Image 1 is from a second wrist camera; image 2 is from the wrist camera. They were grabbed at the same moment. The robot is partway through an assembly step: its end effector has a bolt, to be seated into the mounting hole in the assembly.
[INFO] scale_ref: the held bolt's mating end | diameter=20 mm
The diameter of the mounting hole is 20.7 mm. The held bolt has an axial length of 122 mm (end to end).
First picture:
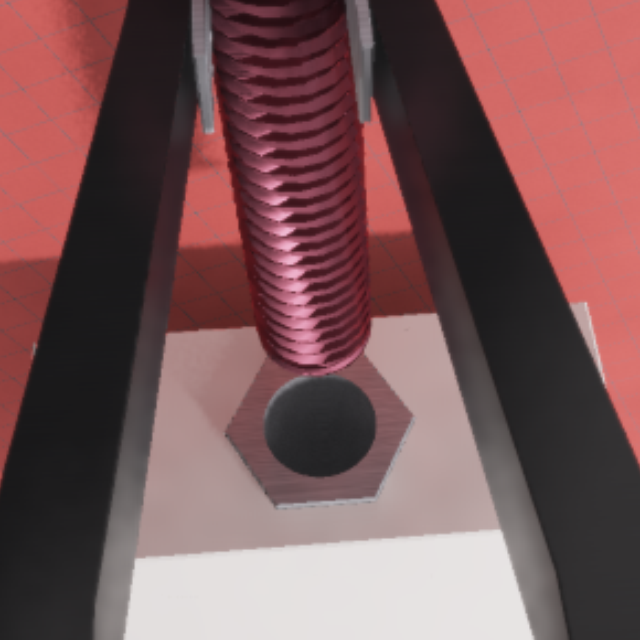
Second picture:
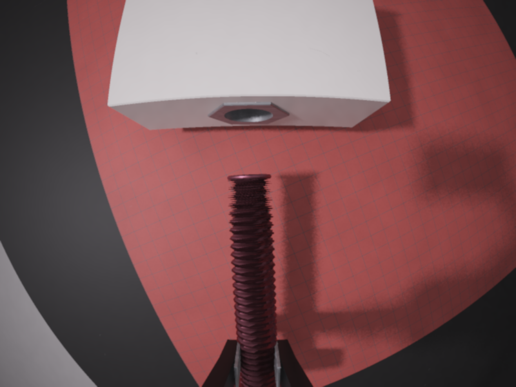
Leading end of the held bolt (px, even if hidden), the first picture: (314, 328)
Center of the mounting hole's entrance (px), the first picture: (319, 423)
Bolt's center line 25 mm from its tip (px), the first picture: (305, 244)
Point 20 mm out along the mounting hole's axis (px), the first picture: (317, 370)
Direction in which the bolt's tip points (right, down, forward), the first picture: [0.06, 0.65, 0.76]
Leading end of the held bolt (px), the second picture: (249, 175)
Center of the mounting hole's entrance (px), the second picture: (248, 115)
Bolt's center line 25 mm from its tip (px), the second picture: (251, 232)
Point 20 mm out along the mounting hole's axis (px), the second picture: (248, 162)
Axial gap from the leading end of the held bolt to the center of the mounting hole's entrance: 25 mm
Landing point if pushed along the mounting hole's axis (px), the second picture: (248, 119)
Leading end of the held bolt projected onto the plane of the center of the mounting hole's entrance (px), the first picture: (317, 397)

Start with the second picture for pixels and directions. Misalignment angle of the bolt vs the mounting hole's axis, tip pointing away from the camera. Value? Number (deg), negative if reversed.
-1

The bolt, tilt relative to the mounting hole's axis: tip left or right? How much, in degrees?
2° left

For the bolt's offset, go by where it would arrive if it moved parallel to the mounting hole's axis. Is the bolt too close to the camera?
No.

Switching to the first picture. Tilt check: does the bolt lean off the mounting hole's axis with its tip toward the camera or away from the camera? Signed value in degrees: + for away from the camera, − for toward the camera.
-1
